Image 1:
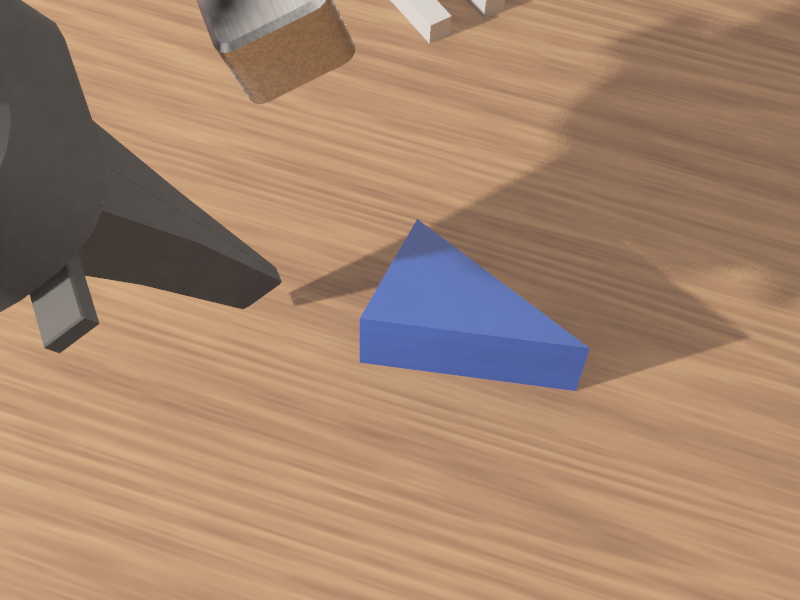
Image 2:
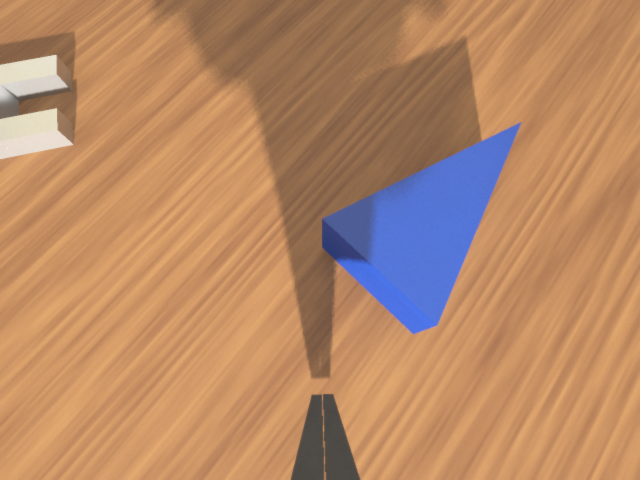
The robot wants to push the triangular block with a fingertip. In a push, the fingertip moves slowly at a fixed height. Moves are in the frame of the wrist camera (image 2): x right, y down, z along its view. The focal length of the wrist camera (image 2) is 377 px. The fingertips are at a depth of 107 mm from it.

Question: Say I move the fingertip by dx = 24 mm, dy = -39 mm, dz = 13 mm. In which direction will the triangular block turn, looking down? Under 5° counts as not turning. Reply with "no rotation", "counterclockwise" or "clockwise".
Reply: no rotation

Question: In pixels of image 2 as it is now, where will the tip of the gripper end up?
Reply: [396, 274]
